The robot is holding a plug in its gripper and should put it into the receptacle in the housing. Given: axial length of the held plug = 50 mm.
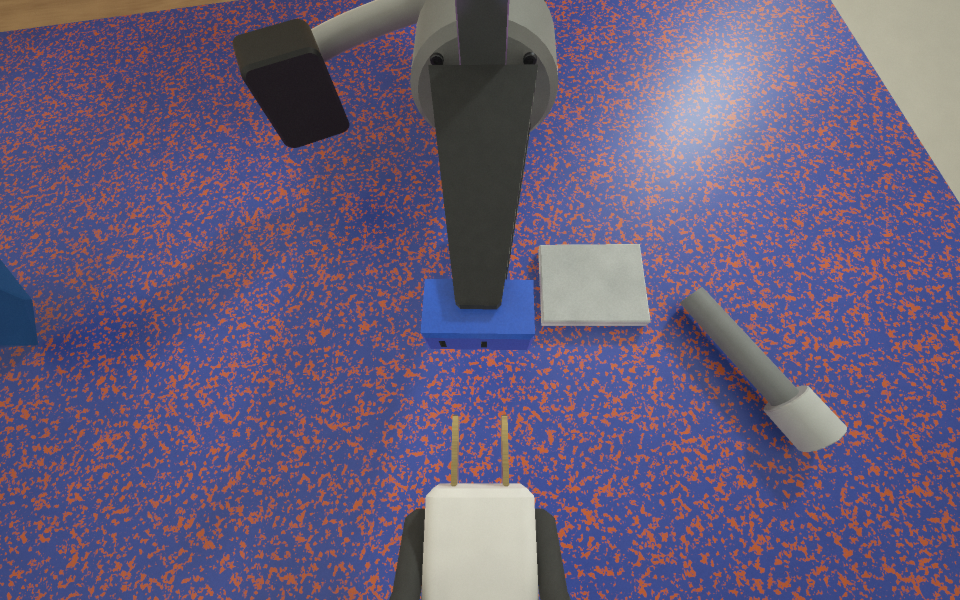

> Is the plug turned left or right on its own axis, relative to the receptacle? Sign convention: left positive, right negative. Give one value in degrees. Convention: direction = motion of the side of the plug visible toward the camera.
-1
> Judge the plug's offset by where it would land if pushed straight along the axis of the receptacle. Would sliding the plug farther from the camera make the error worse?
No
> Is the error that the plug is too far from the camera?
No
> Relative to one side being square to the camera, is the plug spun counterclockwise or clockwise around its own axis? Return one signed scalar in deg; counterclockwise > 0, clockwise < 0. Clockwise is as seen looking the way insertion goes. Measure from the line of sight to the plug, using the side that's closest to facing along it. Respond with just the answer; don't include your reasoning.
0
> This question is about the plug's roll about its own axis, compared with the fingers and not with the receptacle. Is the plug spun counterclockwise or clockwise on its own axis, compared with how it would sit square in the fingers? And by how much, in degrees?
0°
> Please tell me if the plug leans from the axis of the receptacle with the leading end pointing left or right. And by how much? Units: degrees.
Left, 1°
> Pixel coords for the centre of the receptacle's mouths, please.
[463, 344]
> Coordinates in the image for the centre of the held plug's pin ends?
[480, 415]
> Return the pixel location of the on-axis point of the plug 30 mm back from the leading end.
[480, 546]
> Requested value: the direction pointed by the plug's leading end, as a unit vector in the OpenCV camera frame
[0.00, -0.93, 0.37]
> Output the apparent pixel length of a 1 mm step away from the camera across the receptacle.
0.9
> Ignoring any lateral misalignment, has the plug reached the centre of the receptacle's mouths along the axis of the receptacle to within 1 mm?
No
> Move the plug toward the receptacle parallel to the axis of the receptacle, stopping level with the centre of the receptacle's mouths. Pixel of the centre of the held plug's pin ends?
[481, 335]
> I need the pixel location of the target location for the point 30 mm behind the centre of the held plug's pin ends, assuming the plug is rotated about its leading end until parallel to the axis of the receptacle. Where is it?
[477, 546]
